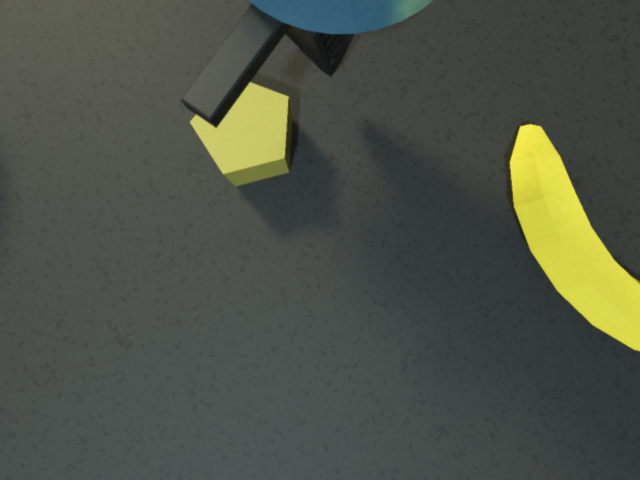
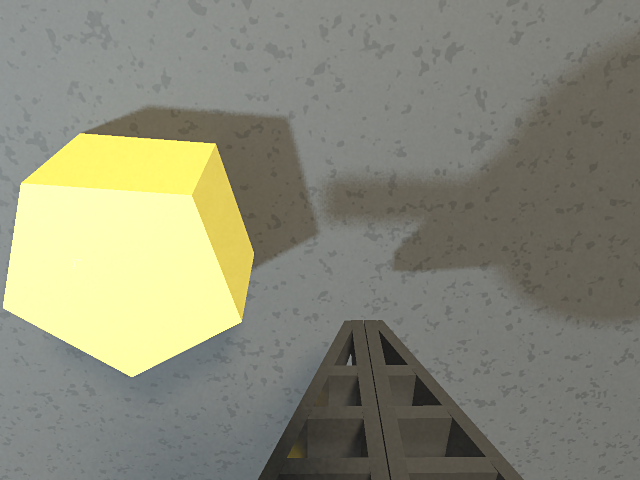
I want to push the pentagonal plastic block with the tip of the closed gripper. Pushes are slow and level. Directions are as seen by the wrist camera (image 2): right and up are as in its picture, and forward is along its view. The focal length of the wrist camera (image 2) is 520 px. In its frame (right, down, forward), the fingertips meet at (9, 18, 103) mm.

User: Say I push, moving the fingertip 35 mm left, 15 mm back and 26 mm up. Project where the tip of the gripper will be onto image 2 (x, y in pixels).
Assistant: (163, 194)

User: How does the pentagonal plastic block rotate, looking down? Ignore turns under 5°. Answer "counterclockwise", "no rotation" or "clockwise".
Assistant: counterclockwise
